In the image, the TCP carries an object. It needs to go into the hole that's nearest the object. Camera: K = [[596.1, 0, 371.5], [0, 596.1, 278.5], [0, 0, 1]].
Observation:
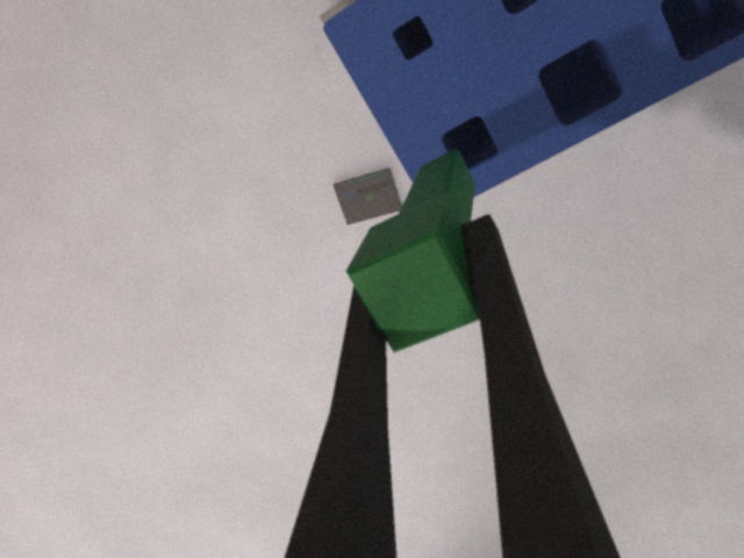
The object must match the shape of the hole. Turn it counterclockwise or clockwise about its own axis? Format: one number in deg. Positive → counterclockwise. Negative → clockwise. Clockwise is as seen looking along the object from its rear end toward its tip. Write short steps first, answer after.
Across its tip, its midline runs from [427, 186] to [467, 167]
Matched to the hole, that would run from [428, 187] to [466, 166]
So it's rolled about 2° clockwise
Final answer: 2

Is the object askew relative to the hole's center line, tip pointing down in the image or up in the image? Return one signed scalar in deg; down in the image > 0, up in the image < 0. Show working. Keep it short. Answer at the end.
Tip at [447, 177]
50 mm back along its center line: [434, 221]
If it were straight, that would be at [442, 224]
The difference has a component of 2.7 px up in the image
At about 3.32 px/mm, that's 2.7 / 3.32 = 0.8 mm
Its rear end leans asin(0.8 / 50) = 1° that way, so its tip points down in the image
Final answer: 1

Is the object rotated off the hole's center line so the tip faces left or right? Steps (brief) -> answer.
Tip at [447, 177]
50 mm back along its center line: [434, 221]
If it were straight, that would be at [442, 224]
The difference has a component of 8.1 px left
At about 3.53 px/mm, that's 8.1 / 3.53 = 2.3 mm
Its rear end leans asin(2.3 / 50) = 3° that way, so its tip points right
Final answer: Right

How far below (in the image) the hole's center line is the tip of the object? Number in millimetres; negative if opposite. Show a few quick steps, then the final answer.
Tip at [447, 177], hole at [469, 144]
Gap along the axis ≈ 34.2 mm
Pushed straight in, it lands at [449, 154]
Its miss has a component of 10.8 px down in the image
Scale that way ≈ 2.44 px/mm
Offset = 10.8 / 2.44 = 4.4 mm
Final answer: 4.4

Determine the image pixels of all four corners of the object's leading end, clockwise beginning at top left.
[417, 167], [457, 147], [476, 186], [437, 205]

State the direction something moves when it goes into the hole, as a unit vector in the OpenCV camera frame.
[0.14, -0.42, 0.90]
